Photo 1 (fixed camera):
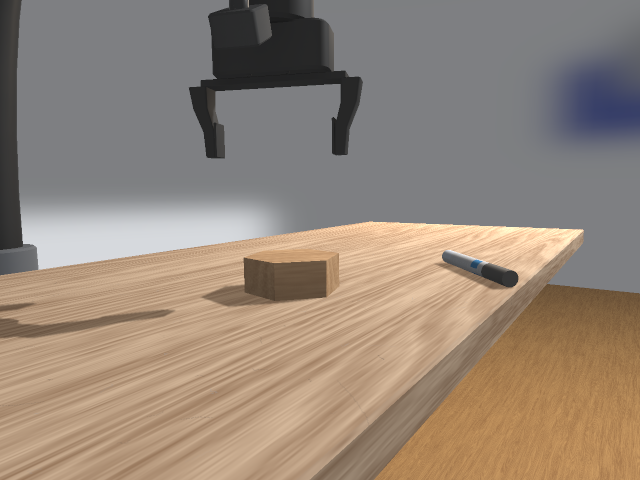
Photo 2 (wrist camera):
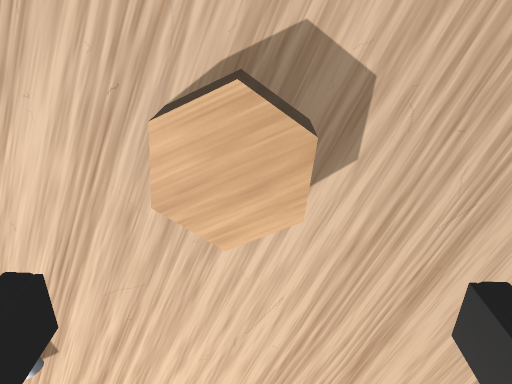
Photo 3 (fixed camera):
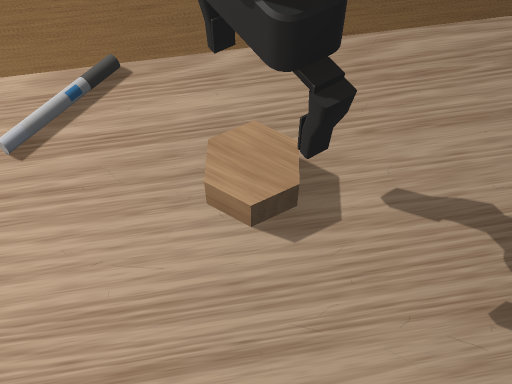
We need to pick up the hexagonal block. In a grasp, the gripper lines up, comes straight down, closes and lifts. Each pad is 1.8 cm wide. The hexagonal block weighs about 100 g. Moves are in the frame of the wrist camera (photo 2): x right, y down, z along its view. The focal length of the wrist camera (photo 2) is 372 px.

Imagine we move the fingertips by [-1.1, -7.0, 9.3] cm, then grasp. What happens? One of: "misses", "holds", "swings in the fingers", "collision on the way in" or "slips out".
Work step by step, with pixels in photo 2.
Open fingertips: [129, 110] and [336, 114]
Their height above the table: 0.8 cm
Way in: clear.
The fingers overlap it by 2.4 cm from their tips.
Width at the pads: 7.7 cm
Once gripped, the pads press on it head-on.
Weight: about 100 g
Center of mass: [232, 162], 2.5 cm horizontally from the middle of where it's gripped
The pads can hold that.
Answer: holds
